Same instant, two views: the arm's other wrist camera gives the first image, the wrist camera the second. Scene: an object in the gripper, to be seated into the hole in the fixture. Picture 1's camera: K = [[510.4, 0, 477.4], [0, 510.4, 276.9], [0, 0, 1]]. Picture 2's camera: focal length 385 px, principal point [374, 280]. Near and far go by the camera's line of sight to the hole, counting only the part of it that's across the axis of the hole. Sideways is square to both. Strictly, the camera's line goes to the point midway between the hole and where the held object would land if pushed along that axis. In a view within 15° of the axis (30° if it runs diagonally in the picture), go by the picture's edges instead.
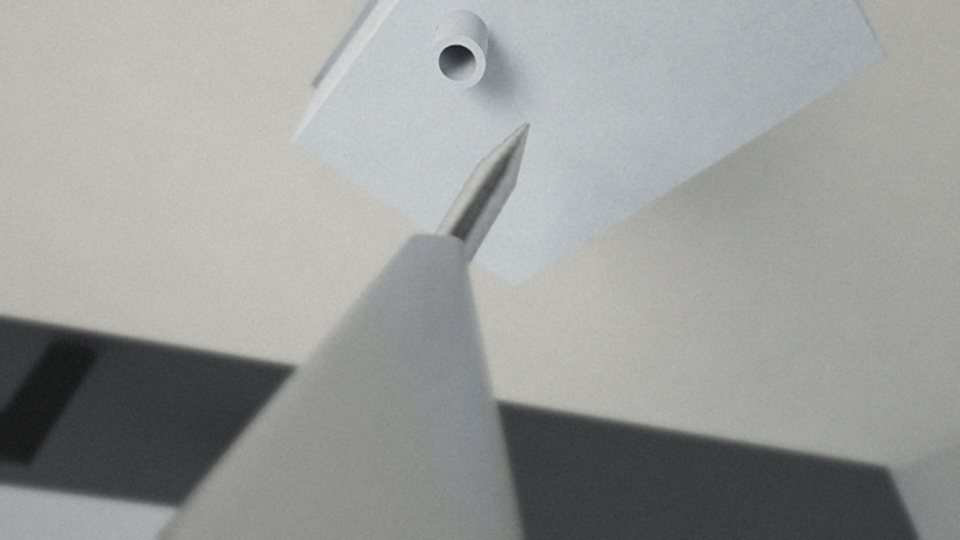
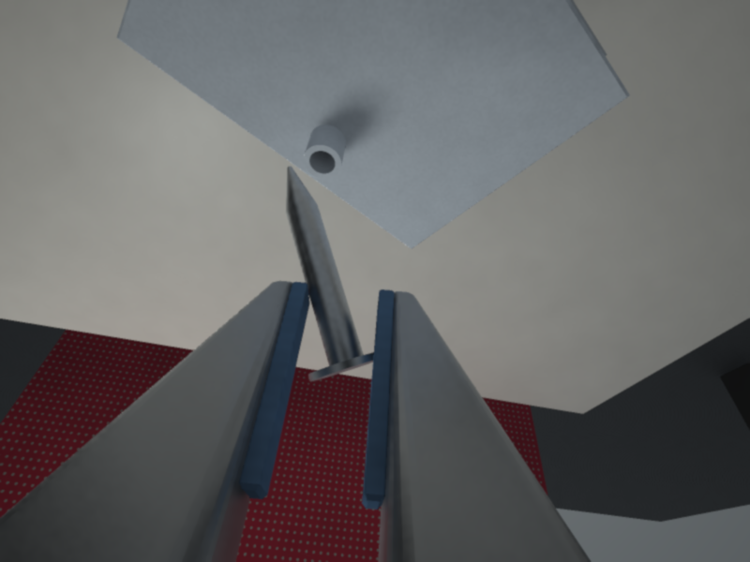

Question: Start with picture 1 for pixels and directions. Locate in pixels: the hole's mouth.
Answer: [457, 63]
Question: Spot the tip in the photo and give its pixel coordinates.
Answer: [527, 124]
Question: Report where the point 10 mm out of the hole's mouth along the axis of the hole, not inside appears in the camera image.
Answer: [450, 100]
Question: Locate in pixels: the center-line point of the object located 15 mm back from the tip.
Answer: [464, 227]
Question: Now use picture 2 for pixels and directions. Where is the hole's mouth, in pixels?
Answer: [322, 162]
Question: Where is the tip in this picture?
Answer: [289, 167]
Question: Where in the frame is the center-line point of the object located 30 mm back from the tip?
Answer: [342, 345]
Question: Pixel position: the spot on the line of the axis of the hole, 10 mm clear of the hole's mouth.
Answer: [314, 191]
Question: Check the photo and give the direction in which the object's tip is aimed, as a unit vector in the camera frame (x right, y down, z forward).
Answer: [-0.30, -0.93, 0.22]
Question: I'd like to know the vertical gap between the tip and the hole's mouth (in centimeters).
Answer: 1.73 cm
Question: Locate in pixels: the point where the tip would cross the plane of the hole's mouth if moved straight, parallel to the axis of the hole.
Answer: [308, 116]
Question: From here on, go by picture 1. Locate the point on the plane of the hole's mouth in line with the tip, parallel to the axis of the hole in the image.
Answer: [527, 54]
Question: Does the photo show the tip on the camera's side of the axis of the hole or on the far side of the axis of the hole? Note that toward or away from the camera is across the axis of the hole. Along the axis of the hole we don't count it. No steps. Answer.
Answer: camera's side
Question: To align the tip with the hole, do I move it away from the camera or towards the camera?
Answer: away
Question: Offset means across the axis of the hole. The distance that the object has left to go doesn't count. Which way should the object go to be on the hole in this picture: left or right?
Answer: left
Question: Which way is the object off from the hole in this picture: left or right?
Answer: right
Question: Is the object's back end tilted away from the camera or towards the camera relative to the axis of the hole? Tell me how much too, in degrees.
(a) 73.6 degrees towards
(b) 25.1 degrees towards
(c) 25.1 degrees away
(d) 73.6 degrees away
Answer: c
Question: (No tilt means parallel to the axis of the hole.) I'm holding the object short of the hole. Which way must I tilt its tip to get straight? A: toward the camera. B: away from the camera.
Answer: B
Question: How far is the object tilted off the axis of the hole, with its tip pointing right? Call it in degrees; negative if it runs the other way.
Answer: 23.9
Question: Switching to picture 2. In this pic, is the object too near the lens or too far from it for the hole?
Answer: Too near
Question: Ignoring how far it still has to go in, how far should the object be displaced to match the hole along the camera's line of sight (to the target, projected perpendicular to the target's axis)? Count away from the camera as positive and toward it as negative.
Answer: +8.6 mm
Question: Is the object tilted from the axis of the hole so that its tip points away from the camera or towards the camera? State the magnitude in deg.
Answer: towards, 17.6 degrees
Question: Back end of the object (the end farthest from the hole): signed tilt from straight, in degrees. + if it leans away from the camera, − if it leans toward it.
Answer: 17.6°
